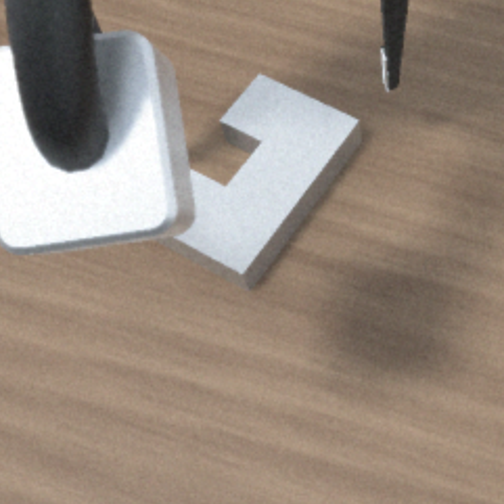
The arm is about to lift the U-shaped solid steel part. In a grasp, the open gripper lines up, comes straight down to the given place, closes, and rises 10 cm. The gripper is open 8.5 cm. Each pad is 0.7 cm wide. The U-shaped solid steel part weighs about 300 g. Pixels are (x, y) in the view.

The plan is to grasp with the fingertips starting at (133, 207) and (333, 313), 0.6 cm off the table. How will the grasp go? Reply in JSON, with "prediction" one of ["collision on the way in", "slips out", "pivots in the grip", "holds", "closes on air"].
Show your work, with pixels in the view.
Way in: clear.
The fingers overlap it by 0.7 cm from their tips.
Width at the pads: 4.5 cm
Once gripped, the pads press on it about 5° from head-on.
Weight: about 300 g
Center of mass: (258, 180), 3.2 cm horizontally from the middle of where it's gripped
The pads can hold that.
Answer: {"prediction": "holds"}
